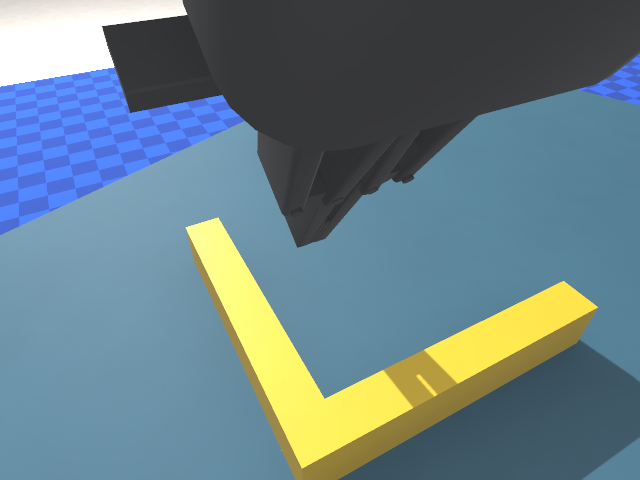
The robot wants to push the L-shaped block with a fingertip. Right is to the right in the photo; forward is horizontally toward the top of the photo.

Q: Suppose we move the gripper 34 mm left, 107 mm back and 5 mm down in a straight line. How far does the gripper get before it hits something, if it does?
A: All the way
